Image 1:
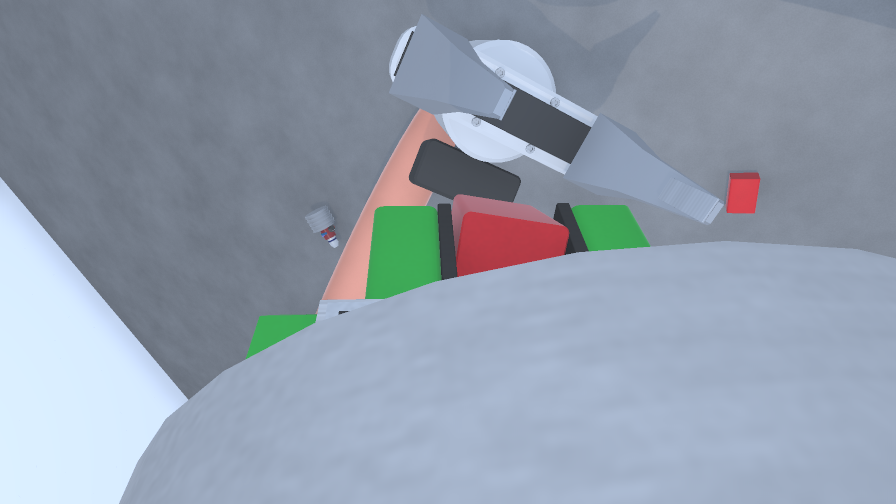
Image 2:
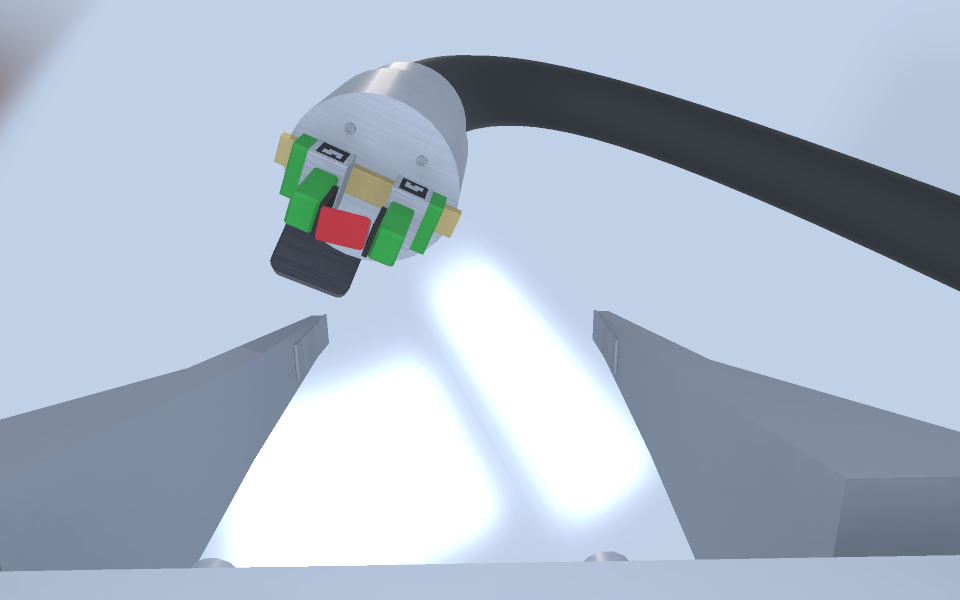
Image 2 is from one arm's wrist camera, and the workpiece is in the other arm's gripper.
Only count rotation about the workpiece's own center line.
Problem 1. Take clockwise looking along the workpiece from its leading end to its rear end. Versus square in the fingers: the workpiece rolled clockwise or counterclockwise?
counterclockwise

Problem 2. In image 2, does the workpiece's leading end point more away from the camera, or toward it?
toward
